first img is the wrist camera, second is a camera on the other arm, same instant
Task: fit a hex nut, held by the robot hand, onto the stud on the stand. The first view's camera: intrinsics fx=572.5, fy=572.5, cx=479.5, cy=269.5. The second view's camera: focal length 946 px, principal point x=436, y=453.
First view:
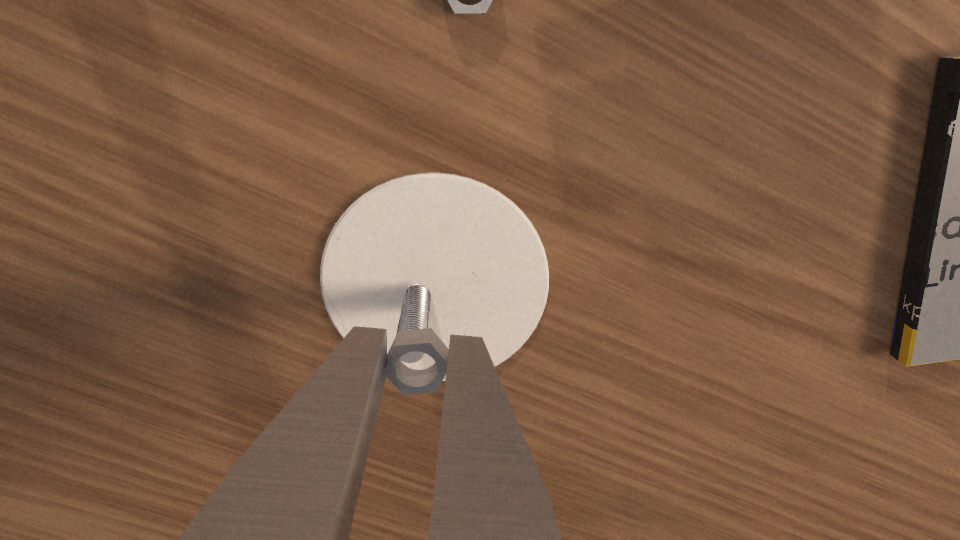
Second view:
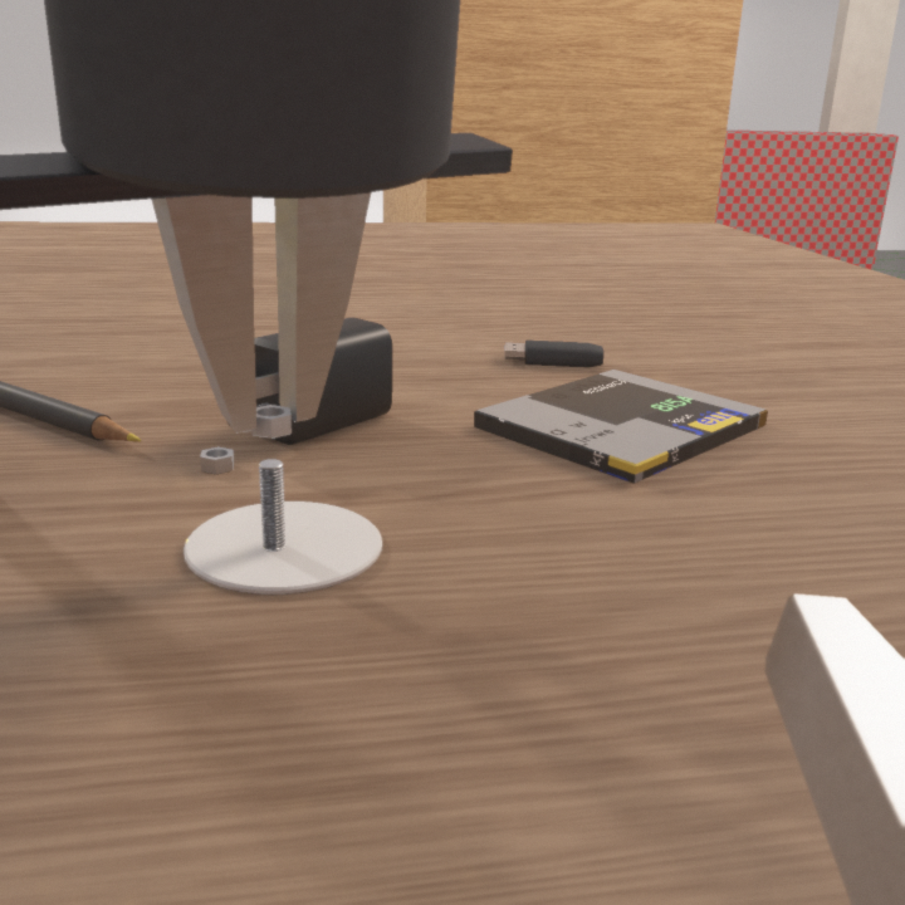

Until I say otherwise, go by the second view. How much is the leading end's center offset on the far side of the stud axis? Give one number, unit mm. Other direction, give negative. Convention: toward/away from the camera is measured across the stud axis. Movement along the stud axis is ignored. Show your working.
The second view: leading end at x=271, y=431, stud at x=270, y=463
The first view: leading end at x=418, y=352, stud at x=409, y=350
Let g be the gap along the axis, d the offset away from the second view's camera, and s the offset to the right in the second view
s ≈ 0.5 mm
In the second view it looks 8.0 mm out along the axis: 0.93 g + 0.37 d = 8.0
In the first view it looks 0.3 mm out along the axis: 0.53 g - 0.82 d + 0.23 s = 0.3
Solving: g = 6.9 mm, d = 4.2 mm
=> 4.2
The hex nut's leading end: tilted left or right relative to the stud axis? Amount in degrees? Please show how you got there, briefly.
Leading end at x=271, y=431
10 mm back along its center line: x=270, y=392
If it were straight, that would be at x=270, y=392
The difference has a component of 0.0 px right
At about 4.14 px/mm, that's 0.0 / 4.14 = 0.0 mm
Its rear end leans asin(0.0 / 10) = 0° that way
=> 0°
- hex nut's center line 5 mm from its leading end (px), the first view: x=416, y=369
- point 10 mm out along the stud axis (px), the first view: x=404, y=381
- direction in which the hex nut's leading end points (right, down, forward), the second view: [-0.03, 0.93, 0.36]
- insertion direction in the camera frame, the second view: [-0.03, 0.93, 0.36]
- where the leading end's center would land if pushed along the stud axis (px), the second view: x=272, y=457
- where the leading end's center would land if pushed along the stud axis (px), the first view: x=420, y=332
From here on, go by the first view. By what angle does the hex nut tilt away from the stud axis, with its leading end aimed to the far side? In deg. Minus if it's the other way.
0
